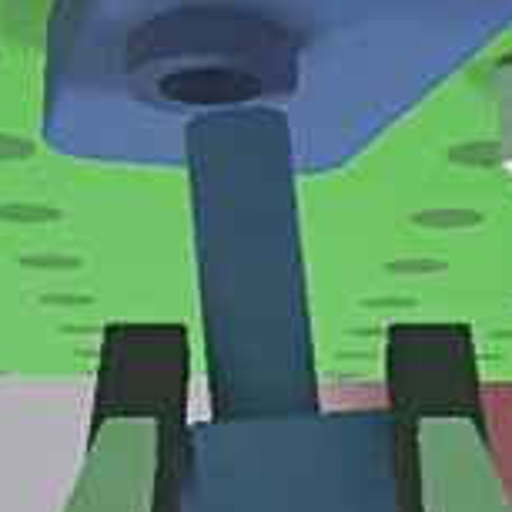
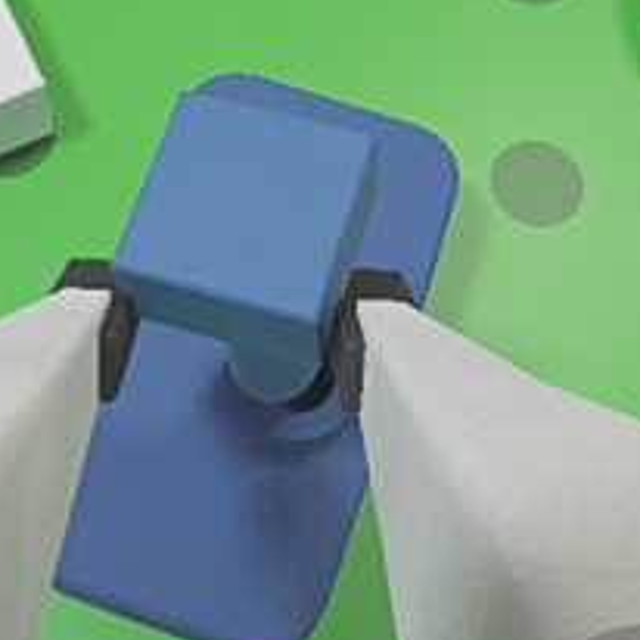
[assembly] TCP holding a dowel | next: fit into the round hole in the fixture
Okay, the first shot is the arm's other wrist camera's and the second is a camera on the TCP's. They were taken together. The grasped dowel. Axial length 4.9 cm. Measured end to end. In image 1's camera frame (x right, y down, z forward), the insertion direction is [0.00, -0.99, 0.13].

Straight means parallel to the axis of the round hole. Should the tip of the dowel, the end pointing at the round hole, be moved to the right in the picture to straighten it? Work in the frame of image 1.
Yes
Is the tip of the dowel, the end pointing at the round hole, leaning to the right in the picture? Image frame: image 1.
No
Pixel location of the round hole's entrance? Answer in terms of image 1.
[210, 87]
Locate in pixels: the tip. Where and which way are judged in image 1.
[235, 124]
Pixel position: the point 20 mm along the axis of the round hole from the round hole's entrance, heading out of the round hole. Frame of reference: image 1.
[207, 253]
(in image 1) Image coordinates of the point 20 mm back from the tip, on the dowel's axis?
[253, 292]
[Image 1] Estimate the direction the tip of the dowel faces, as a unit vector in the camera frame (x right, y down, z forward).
[-0.11, -0.99, 0.12]
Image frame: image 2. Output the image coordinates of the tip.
[274, 360]
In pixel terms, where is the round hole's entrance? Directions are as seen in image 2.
[293, 371]
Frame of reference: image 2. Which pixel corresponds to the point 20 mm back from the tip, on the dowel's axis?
[264, 305]
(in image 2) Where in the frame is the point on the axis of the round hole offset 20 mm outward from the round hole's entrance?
[303, 321]
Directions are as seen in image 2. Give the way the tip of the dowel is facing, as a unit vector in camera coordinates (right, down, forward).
[0.11, 0.49, 0.87]
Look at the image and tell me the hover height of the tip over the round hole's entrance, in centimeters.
0.45
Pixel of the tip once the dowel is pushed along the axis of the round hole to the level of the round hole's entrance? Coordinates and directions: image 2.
[272, 371]
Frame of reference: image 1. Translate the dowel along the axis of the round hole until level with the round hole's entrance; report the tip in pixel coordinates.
[236, 87]
